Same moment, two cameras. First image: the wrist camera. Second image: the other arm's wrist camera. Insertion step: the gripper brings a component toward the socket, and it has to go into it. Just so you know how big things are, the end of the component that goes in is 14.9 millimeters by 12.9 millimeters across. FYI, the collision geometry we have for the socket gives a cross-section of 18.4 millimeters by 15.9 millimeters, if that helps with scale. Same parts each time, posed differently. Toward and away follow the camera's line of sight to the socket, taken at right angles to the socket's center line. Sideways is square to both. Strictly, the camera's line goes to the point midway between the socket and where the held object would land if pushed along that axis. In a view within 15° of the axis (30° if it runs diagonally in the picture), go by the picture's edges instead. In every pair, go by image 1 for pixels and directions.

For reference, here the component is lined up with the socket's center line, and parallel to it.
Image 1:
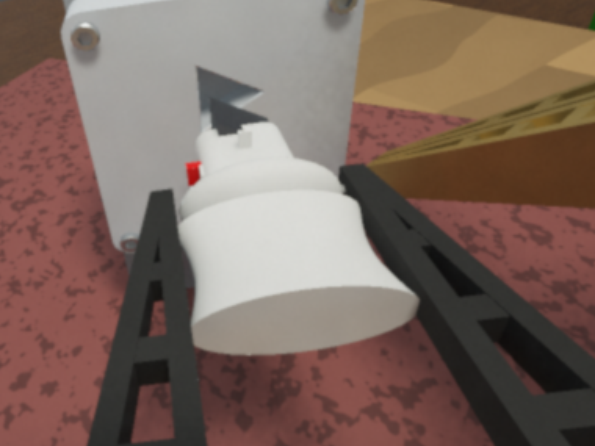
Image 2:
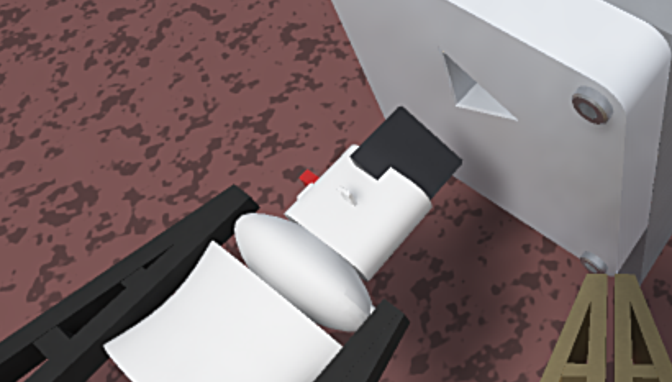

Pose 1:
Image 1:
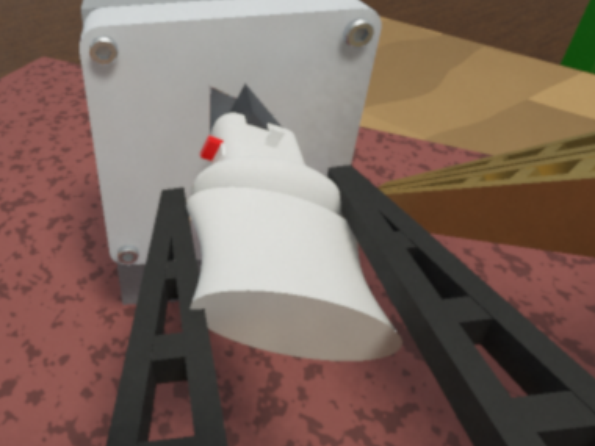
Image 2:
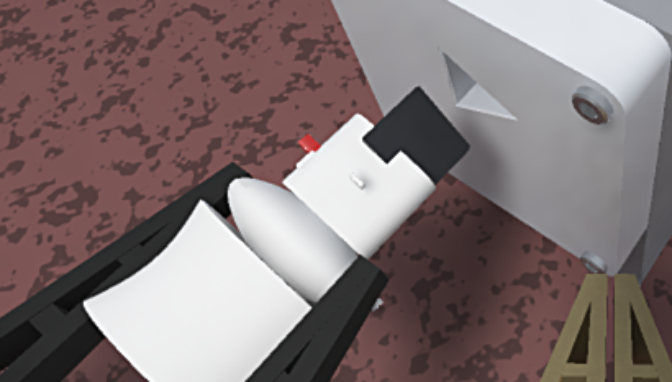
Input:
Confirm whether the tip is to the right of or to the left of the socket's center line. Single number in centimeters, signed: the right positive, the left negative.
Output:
0.41
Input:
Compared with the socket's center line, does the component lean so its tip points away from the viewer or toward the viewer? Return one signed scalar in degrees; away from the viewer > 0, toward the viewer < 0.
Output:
-1.6
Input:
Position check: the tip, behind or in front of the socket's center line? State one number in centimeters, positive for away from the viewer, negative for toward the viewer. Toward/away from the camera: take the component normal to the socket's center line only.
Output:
-0.58

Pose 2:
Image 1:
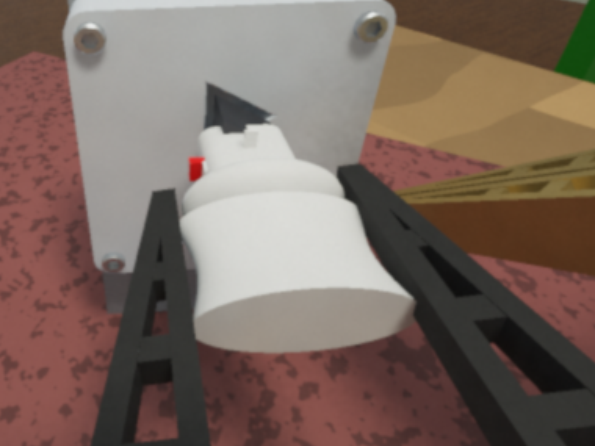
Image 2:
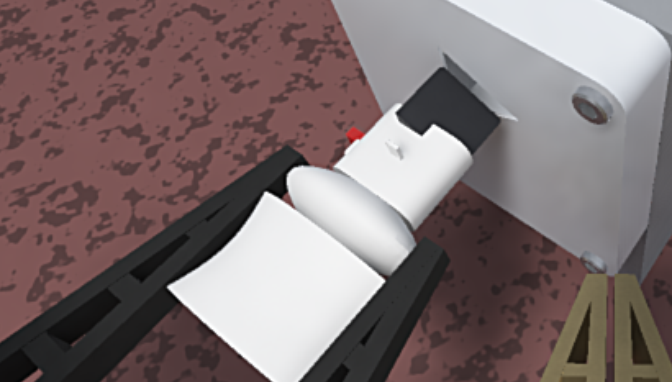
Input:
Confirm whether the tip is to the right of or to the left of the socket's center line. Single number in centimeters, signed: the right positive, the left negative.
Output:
0.04
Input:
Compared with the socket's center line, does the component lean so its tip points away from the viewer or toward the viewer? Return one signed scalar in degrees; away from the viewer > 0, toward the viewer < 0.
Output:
0.0
